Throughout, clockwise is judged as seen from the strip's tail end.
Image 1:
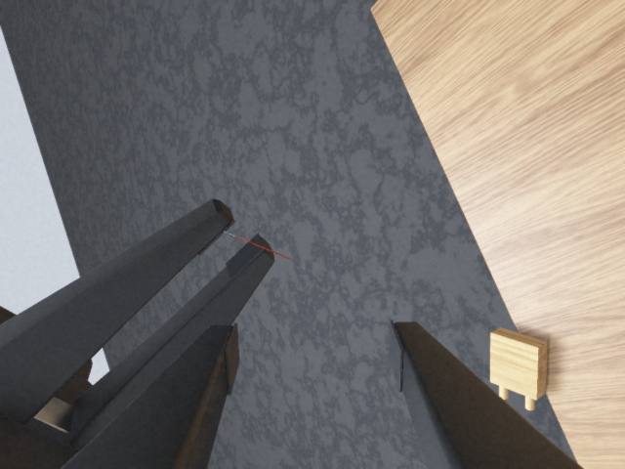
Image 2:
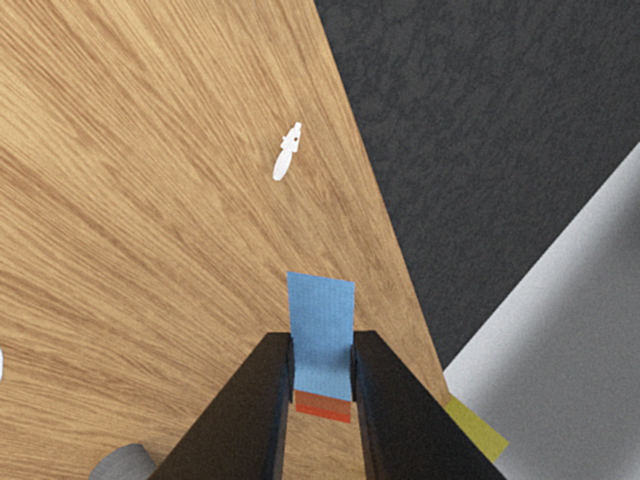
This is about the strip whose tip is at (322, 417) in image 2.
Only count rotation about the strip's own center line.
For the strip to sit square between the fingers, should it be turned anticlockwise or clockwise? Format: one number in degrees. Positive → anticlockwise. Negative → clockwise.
+16
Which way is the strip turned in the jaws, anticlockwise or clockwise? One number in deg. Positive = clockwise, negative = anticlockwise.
+16
